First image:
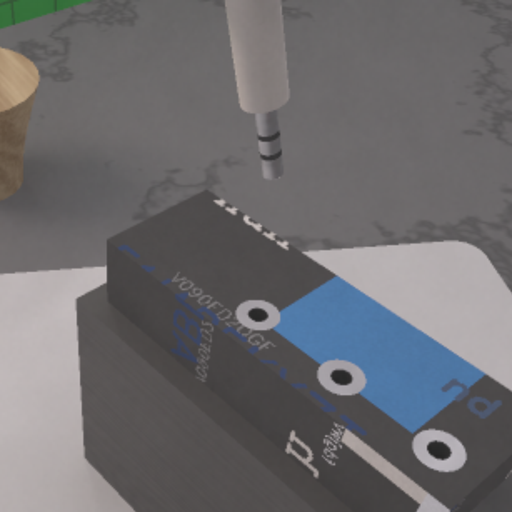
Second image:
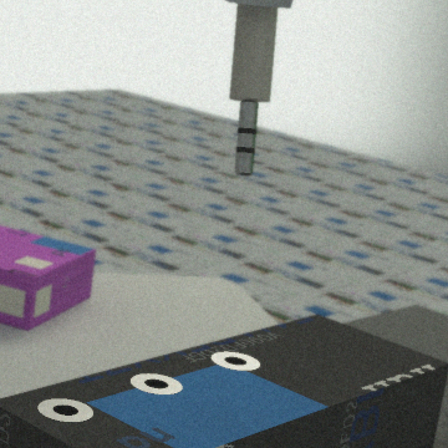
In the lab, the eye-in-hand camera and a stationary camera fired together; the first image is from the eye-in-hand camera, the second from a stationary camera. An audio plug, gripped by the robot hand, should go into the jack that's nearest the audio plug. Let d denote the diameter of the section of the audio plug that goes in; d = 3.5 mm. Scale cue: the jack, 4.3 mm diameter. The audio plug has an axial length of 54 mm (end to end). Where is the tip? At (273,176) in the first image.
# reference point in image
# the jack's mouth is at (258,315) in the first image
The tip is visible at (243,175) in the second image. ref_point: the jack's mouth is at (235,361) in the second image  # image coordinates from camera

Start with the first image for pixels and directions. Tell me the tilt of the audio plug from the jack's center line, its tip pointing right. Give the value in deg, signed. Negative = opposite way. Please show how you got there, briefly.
Tip at (273,176)
20 mm back along its center line: (260,62)
If it were straight, that would be at (296,58)
The difference has a component of 34.4 px left
At about 6.78 px/mm, that's 34.4 / 6.78 = 5.1 mm
Its rear end leans asin(5.1 / 20) = 15° that way, so its tip points right
=> 15
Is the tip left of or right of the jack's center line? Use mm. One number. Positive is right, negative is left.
-2.2
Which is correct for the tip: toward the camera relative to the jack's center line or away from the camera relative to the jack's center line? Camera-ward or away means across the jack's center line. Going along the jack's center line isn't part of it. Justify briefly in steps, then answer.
The first image: tip at (273,176), jack at (258,315)
The second image: tip at (243,175), jack at (235,361)
Let g be the gap along the axis, d the offset away from the first image's camera, and s the offset to the right in the first image
s ≈ -2.2 mm
In the first image it looks 23.4 mm out along the axis: 0.74 g + 0.68 d + 0.01 s = 23.4
In the second image it looks -3.7 mm across the axis (right is positive): 1.0 d + 0.02 s = -3.7
Solving: g = 35.0 mm, d = -3.7 mm
=> toward
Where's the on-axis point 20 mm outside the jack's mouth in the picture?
(274,237)
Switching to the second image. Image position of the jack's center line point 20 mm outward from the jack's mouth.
(250,260)
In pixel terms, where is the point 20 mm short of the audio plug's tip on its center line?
(252,67)
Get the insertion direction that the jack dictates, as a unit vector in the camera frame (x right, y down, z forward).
[-0.10, 0.96, 0.26]
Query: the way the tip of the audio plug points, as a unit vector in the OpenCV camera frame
[-0.08, 1.00, 0.00]
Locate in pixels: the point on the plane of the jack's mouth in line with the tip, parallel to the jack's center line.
(216,354)
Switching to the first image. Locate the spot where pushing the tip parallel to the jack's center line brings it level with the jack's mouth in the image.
(245,325)
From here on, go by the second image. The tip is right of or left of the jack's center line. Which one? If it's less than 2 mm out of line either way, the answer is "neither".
left
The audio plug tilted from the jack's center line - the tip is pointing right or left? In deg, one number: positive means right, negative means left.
4
